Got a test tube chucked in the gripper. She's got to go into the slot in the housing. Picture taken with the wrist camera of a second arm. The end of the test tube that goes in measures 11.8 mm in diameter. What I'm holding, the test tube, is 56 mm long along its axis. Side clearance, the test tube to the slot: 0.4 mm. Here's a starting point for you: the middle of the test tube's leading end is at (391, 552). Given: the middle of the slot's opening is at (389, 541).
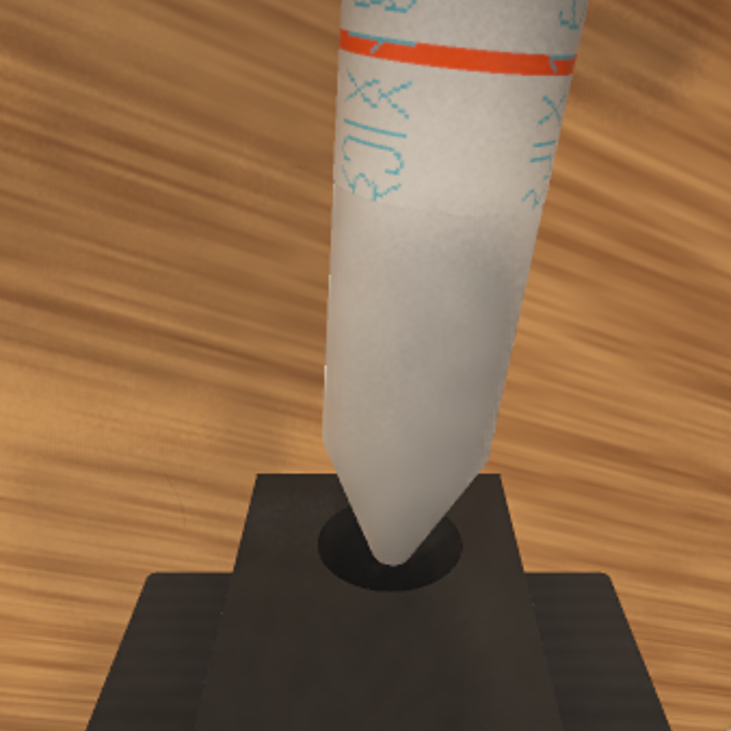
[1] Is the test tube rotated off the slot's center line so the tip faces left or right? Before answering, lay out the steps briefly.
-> Tip at (391, 552)
30 mm back along its center line: (445, 133)
If it were straight, that would be at (397, 130)
The difference has a component of 48.9 px right
At about 18.51 px/mm, that's 48.9 / 18.51 = 2.6 mm
Its rear end leans asin(2.6 / 30) = 5° that way, so its tip points left
Final answer: left
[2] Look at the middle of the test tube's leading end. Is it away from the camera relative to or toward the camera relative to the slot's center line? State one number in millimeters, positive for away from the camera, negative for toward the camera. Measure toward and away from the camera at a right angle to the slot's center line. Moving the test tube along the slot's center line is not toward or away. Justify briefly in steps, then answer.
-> Tip at (391, 552), slot at (389, 541)
Gap along the axis ≈ 2.9 mm
Pushed straight in, it lands at (390, 579)
Its miss has a component of 38.3 px toward the camera
Scale that way ≈ 7.87 px/mm
Offset = 38.3 / 7.87 = 4.9 mm
Final answer: -4.9
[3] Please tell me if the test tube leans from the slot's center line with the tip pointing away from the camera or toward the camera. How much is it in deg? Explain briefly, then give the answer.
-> If it were straight, the test tube would be seen about 49° from end-on
It's seen about 49° from end-on
Its rear end leans 49 - 49 = 0°
Final answer: 0°
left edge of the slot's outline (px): (317, 540)
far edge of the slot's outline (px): (390, 498)
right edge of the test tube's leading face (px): (409, 554)
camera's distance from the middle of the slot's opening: 6.1 cm
